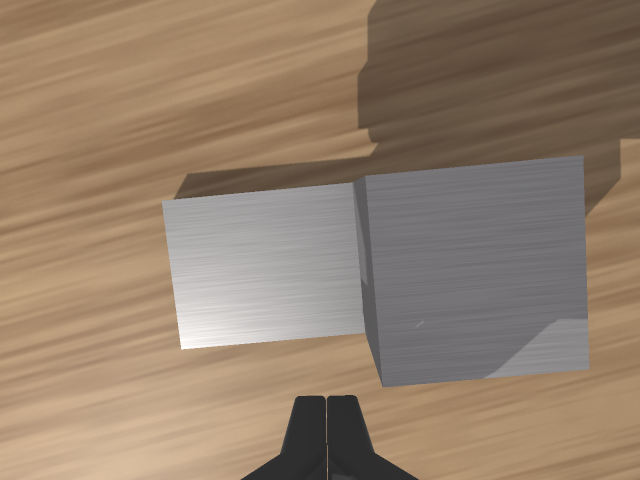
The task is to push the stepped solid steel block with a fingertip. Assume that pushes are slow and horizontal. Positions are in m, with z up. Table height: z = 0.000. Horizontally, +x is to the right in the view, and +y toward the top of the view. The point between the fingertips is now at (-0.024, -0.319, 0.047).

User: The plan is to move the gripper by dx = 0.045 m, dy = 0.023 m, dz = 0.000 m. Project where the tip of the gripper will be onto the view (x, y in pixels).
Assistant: (476, 349)

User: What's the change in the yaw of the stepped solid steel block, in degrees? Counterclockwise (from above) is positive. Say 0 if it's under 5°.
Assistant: 23

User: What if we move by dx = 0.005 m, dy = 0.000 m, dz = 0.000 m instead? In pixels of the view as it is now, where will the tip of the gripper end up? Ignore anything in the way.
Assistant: (343, 421)
